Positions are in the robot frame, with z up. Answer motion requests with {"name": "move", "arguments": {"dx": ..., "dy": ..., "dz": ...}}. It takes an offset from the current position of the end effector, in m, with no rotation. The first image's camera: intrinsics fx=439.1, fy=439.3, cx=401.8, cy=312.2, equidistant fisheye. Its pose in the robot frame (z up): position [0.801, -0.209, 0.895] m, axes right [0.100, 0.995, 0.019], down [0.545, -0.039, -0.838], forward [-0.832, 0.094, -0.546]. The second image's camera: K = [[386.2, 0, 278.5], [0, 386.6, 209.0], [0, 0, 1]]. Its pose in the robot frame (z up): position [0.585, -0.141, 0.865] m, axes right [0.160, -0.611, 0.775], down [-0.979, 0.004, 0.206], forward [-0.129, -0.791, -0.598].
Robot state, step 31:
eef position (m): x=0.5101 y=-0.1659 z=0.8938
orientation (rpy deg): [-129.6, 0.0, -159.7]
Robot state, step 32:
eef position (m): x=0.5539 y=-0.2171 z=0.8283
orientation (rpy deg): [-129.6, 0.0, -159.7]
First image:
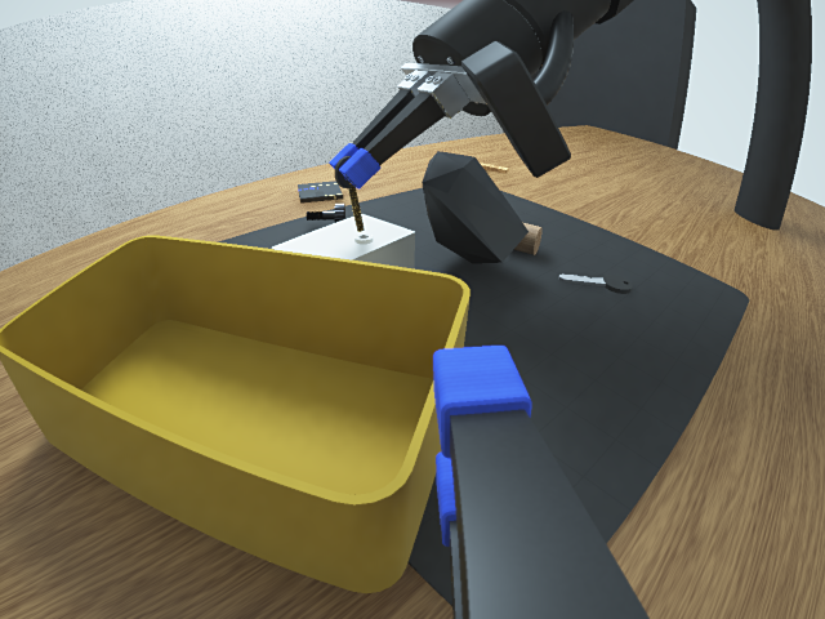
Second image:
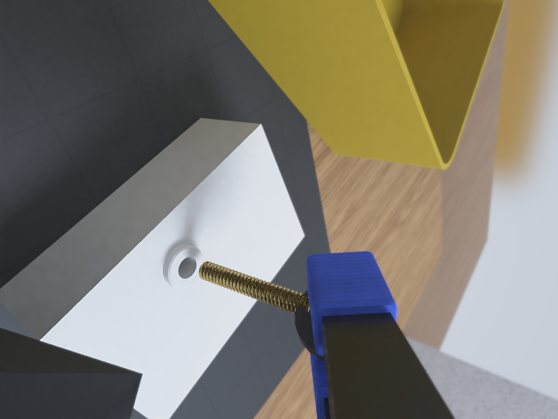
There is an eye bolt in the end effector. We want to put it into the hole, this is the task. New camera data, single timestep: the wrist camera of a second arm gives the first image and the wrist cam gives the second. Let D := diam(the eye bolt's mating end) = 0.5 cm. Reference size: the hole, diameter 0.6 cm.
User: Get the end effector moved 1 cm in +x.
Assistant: {"name": "move", "arguments": {"dx": 0.0100, "dy": 0.0000, "dz": 0.0000}}
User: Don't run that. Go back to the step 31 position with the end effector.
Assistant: {"name": "move", "arguments": {"dx": -0.0438, "dy": 0.0512, "dz": 0.0655}}
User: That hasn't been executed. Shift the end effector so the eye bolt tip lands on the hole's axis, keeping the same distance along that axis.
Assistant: {"name": "move", "arguments": {"dx": -0.0006, "dy": 0.0017, "dz": 0.0000}}
